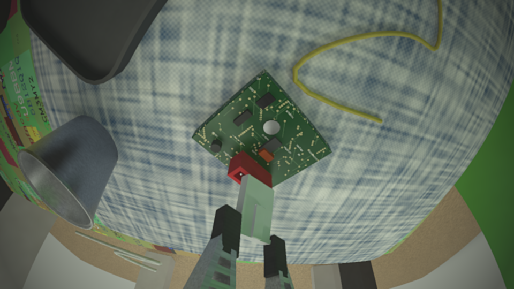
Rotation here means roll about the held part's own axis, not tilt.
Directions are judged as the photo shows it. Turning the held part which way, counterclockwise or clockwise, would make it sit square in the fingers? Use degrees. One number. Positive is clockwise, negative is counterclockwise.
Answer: -1
